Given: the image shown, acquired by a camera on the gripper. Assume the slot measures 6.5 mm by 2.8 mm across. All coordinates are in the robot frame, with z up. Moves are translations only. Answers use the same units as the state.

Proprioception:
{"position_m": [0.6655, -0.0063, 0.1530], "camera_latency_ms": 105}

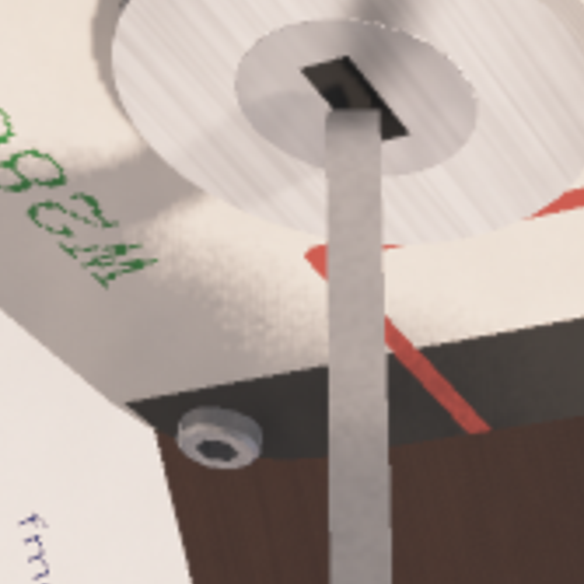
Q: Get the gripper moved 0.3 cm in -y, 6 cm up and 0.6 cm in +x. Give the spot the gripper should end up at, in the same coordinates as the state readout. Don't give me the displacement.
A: [0.6715, -0.0093, 0.2130]

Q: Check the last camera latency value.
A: 105 ms
